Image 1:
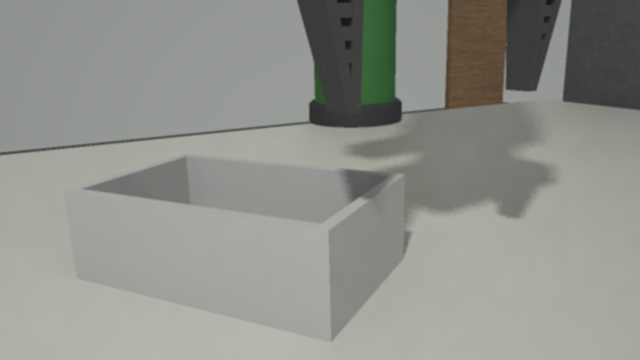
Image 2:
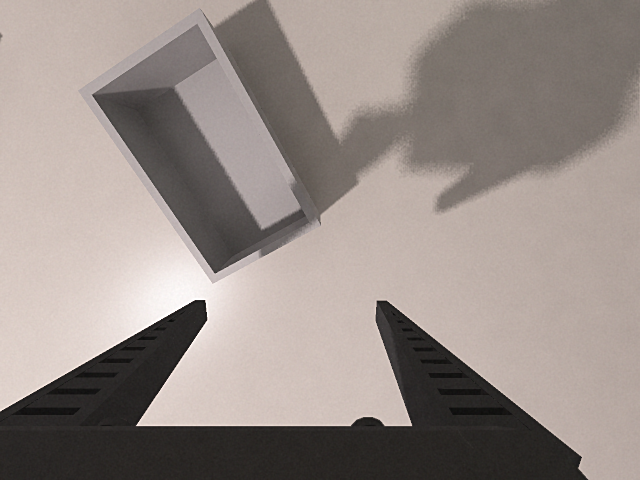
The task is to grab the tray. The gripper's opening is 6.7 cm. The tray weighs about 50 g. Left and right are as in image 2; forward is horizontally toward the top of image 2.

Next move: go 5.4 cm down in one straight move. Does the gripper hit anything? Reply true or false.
true
